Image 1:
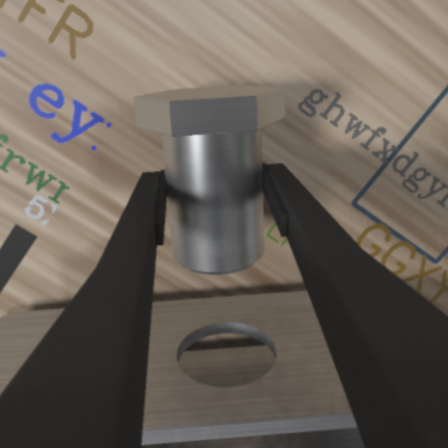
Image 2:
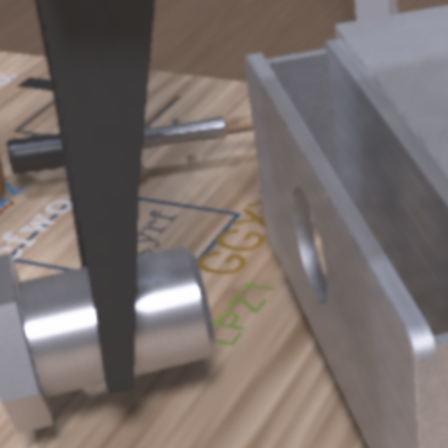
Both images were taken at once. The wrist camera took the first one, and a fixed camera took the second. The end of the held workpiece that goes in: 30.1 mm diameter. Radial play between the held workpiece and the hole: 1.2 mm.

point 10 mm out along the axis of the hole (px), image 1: (224,324)
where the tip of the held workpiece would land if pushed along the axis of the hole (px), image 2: (313,274)
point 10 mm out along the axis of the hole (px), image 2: (272,253)
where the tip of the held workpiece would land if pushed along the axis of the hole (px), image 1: (222,334)
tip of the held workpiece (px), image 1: (218,255)
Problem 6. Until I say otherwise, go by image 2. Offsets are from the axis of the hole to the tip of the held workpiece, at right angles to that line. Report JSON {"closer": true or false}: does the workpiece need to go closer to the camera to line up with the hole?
{"closer": true}
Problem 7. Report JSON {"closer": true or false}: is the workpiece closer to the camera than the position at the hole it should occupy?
{"closer": false}
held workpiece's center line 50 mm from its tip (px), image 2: (7,345)
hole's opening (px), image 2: (309,245)
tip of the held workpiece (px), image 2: (203,299)
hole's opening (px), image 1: (226,351)
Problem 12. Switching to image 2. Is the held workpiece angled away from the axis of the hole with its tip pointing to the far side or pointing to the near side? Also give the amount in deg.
0°
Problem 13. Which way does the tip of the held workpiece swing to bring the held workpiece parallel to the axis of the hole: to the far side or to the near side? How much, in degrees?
0°
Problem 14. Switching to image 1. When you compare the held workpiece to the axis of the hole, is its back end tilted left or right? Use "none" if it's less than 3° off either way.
none
